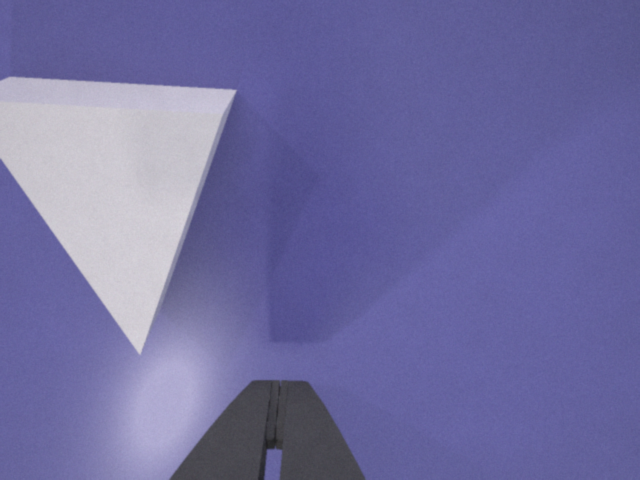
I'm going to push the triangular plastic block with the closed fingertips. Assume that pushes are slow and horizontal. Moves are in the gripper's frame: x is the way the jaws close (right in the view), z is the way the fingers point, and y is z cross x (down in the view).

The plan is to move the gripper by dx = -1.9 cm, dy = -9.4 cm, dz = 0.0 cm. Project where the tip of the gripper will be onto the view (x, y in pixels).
[174, 61]

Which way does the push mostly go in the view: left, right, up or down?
up

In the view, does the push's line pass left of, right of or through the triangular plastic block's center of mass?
Right of it

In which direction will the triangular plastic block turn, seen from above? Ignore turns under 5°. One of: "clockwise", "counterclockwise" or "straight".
counterclockwise
